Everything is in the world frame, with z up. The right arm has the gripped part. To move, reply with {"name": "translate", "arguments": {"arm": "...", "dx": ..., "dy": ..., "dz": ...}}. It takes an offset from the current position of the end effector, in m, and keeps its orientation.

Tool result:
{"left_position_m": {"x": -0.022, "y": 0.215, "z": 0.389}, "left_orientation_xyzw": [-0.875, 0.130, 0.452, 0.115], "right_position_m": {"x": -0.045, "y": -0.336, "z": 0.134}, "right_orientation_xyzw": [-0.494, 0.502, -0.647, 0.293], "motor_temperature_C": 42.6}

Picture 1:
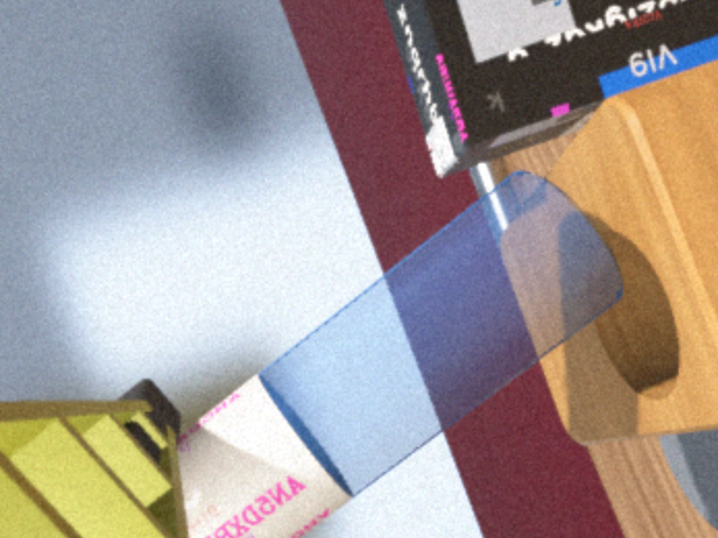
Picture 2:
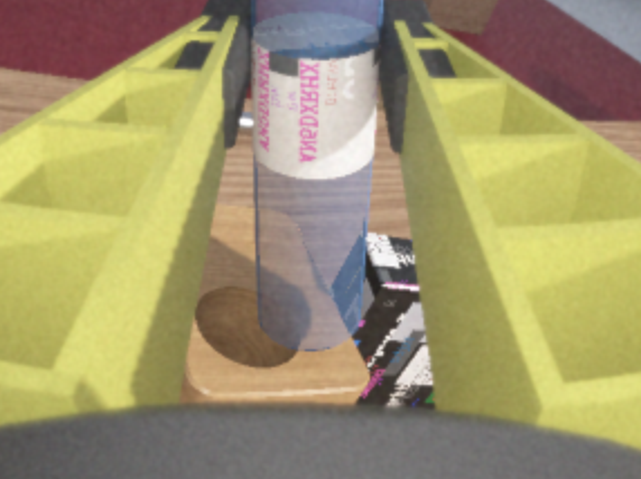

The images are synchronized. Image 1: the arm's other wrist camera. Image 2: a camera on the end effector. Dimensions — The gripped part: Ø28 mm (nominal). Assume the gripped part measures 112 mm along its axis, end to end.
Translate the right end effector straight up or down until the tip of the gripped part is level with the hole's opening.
{"name": "translate", "arguments": {"arm": "right", "dx": 0.000, "dy": 0.000, "dz": -0.005}}
